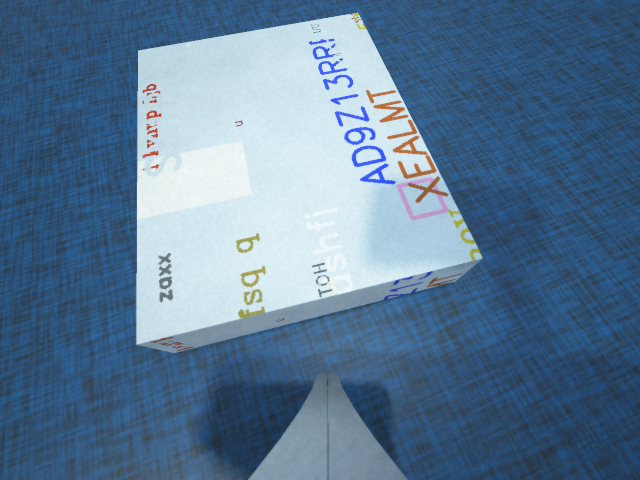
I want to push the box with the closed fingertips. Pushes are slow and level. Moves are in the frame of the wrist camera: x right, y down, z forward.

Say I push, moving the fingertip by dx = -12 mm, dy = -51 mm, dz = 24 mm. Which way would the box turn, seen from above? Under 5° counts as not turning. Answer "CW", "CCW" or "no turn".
no turn

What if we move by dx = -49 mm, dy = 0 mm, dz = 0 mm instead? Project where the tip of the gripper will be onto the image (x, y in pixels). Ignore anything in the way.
(168, 382)
